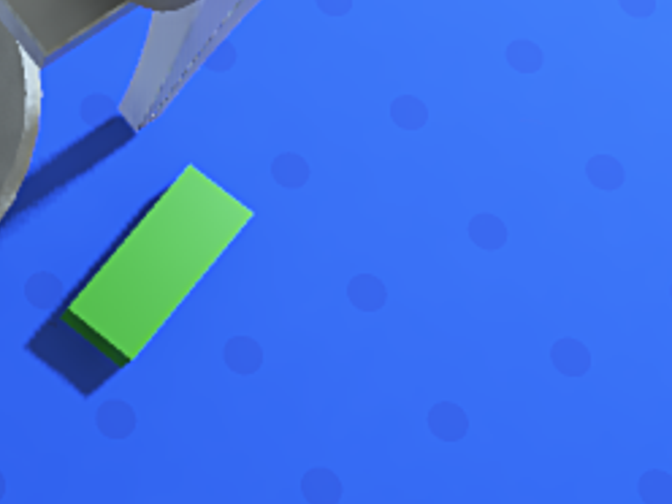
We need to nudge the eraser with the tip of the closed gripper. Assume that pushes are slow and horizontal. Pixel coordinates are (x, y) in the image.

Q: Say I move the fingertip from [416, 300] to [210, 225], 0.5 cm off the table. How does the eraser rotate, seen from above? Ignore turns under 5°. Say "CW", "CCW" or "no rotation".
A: CCW
